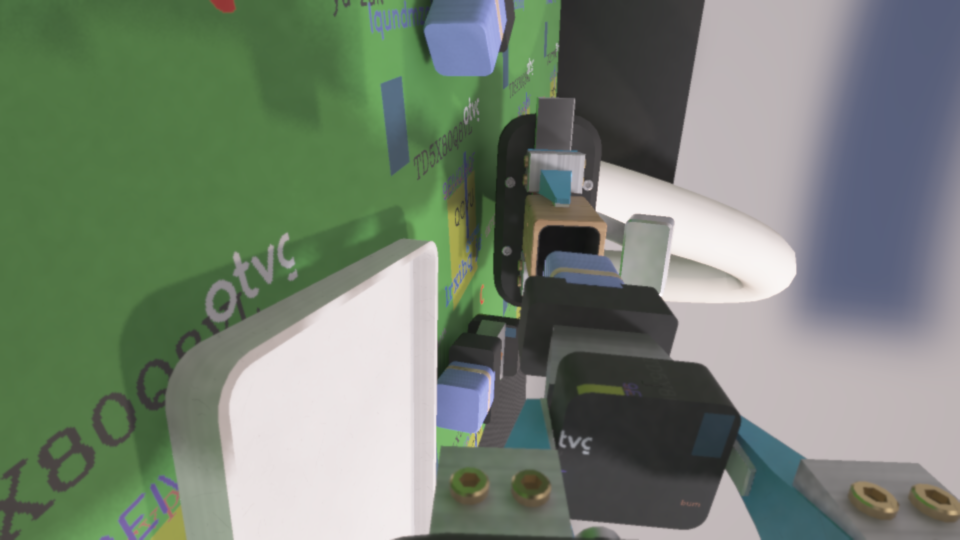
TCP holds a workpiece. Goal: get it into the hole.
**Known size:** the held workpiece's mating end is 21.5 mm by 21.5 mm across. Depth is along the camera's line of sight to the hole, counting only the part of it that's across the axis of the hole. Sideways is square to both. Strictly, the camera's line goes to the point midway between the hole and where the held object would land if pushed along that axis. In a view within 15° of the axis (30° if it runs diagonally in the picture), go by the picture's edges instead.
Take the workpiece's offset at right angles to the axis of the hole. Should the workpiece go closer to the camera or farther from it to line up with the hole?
Closer
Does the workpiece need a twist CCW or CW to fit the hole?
It needs a 4° twist CCW.
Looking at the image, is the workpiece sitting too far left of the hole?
Yes
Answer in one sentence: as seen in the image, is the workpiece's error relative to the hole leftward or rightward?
Its error is leftward.
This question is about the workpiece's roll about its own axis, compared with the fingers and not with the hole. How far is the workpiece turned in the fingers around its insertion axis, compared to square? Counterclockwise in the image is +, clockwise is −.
-4°
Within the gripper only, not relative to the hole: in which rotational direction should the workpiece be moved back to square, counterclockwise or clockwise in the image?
Counterclockwise
